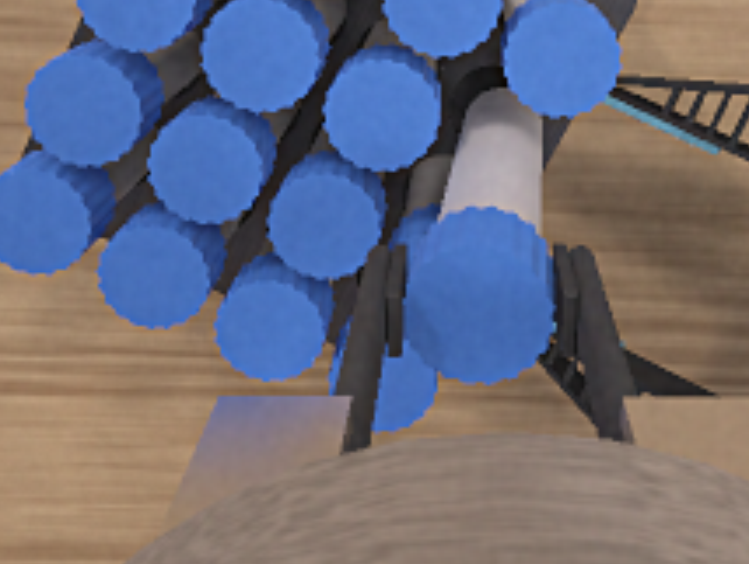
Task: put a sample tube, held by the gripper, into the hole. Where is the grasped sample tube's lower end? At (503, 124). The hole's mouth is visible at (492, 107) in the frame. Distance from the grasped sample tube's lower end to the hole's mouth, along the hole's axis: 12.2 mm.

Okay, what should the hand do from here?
Swing the sample tube's rear end 5° to the right, pivoting on its tip. Move the sample tube 2.2 mm to the left. Then guide it straight in.
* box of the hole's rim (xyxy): [449, 65, 535, 149]
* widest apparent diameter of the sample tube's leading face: 70 px
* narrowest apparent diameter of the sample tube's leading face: 66 px
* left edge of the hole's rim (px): (449, 113)
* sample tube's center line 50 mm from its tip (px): (492, 207)
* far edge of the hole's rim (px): (497, 149)
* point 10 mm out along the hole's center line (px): (493, 118)
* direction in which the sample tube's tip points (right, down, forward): [0.08, -0.28, 0.96]
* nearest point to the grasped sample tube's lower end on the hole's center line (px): (493, 121)
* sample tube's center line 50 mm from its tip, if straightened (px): (513, 198)
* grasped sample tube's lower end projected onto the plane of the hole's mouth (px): (501, 110)
